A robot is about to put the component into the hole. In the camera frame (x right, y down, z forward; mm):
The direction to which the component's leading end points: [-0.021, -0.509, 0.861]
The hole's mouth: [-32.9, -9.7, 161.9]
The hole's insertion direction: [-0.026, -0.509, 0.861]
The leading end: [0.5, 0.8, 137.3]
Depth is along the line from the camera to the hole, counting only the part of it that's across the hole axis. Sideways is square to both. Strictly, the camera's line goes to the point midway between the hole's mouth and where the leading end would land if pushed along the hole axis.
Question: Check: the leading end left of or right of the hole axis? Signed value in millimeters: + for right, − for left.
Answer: 31.6
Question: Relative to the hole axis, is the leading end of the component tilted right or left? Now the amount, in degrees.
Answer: 0 deg
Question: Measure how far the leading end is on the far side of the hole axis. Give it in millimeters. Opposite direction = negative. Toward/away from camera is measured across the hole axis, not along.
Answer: -9.1
